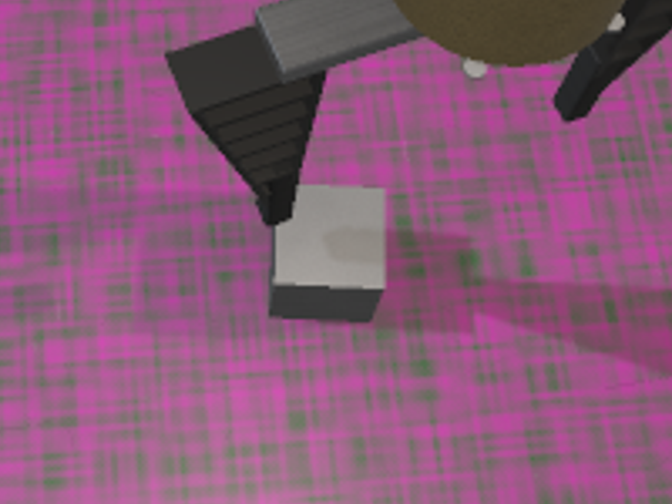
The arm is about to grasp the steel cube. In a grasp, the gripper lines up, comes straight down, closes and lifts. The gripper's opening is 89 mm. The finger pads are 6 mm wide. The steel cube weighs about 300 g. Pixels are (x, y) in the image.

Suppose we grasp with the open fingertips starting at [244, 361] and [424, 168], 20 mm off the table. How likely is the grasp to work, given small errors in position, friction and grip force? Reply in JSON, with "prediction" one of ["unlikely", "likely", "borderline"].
{"prediction": "borderline"}
